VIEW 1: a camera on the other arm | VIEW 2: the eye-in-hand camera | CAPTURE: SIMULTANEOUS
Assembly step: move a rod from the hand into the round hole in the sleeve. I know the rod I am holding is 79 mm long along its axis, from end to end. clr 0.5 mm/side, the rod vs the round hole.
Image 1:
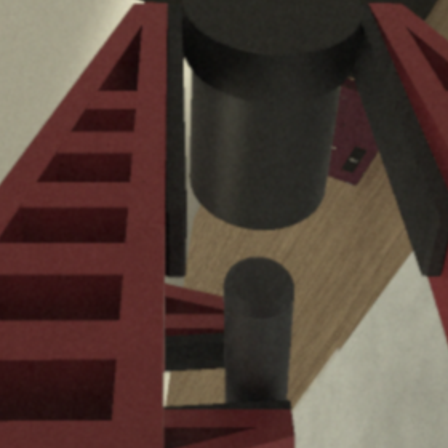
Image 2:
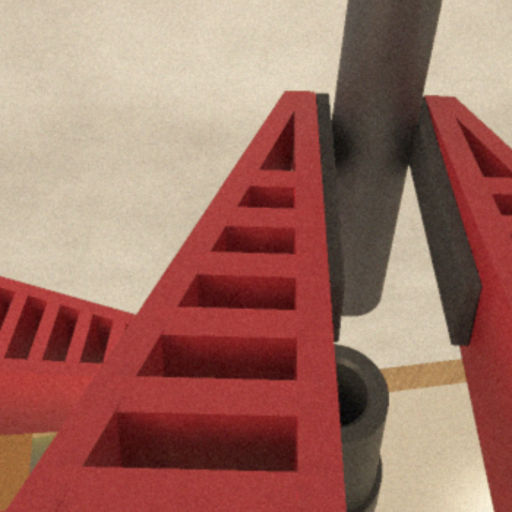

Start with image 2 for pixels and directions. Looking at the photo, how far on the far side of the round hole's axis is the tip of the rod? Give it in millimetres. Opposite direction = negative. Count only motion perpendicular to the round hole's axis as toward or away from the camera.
+2
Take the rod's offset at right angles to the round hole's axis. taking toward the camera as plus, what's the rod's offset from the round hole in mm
-2 mm
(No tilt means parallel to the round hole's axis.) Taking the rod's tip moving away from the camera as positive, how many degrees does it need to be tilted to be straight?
3.2°
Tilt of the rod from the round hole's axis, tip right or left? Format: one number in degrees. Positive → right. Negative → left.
-2.2
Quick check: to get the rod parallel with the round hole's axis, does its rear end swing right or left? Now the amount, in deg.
2.2 degrees left
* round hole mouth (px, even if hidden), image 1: (257, 178)
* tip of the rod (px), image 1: (259, 281)
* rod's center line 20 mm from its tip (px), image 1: (257, 341)
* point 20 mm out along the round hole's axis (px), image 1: (250, 257)
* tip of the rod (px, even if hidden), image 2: (344, 294)
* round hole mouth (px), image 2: (333, 390)
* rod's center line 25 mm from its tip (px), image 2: (362, 190)
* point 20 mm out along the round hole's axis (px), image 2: (340, 328)
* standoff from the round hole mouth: 27 mm
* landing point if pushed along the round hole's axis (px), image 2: (334, 381)
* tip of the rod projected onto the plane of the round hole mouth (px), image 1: (268, 176)
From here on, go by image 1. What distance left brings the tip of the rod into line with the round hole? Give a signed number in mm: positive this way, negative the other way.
+2
